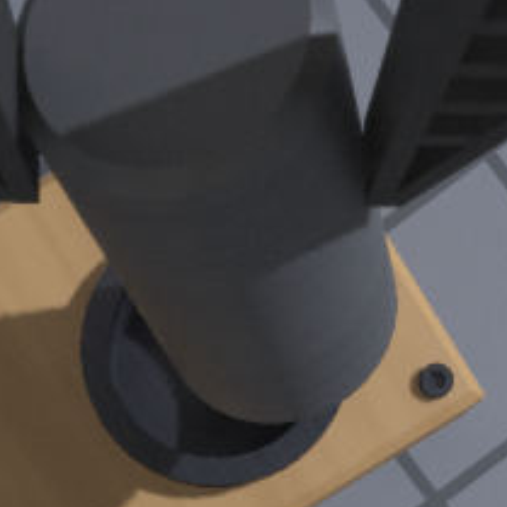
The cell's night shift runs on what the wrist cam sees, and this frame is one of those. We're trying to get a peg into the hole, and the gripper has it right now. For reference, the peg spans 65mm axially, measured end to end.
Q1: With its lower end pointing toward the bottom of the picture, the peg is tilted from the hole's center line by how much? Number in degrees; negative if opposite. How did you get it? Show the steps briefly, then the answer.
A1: Lower end at (281, 316)
50 mm back along its center line: (199, 116)
If it were straight, that would be at (309, 208)
The difference has a component of 98.0 px toward the top of the picture
At about 10.31 px/mm, that's 98.0 / 10.31 = 9.5 mm
Its rear end leans asin(9.5 / 50) = 11° that way, so its lower end points toward the bottom of the picture
Answer: 11

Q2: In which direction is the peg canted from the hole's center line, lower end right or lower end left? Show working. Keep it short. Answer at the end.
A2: Lower end at (281, 316)
50 mm back along its center line: (199, 116)
If it were straight, that would be at (309, 208)
The difference has a component of 109.3 px left
At about 10.31 px/mm, that's 109.3 / 10.31 = 10.6 mm
Its rear end leans asin(10.6 / 50) = 12° that way, so its lower end points right
Answer: right

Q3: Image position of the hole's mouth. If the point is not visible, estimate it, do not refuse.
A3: (216, 348)

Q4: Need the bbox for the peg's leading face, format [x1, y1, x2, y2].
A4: [182, 222, 382, 412]

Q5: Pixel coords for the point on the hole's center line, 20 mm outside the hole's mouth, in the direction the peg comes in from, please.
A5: (218, 319)

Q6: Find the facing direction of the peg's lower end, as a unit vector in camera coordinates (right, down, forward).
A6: [0.21, 0.19, 0.96]

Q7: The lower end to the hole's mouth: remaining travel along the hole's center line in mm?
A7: Can't tell exactly when looking along the axis: probably 15 to 38 mm. A look from the side would help.

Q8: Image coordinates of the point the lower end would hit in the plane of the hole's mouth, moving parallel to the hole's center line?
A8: (274, 344)
